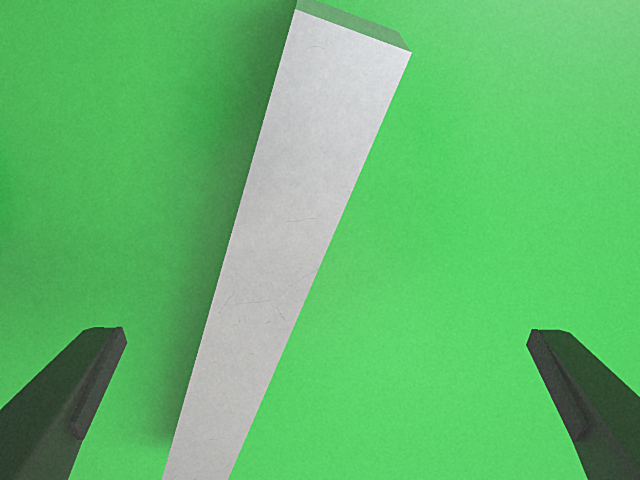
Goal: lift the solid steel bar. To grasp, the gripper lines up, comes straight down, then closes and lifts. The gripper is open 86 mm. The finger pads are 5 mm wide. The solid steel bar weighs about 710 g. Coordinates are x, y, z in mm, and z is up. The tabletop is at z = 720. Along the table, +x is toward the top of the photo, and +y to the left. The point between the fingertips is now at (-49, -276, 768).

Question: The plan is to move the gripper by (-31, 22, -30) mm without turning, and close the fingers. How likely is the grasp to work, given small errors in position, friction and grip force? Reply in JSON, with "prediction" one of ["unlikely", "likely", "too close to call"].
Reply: {"prediction": "too close to call"}

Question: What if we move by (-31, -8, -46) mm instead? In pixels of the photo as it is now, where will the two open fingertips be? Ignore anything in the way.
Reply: (218, 298) and (478, 300)

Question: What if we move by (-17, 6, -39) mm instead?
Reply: (161, 277) and (445, 279)

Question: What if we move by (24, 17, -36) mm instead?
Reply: (83, 159) and (430, 162)

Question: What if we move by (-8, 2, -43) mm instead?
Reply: (174, 246) and (461, 248)
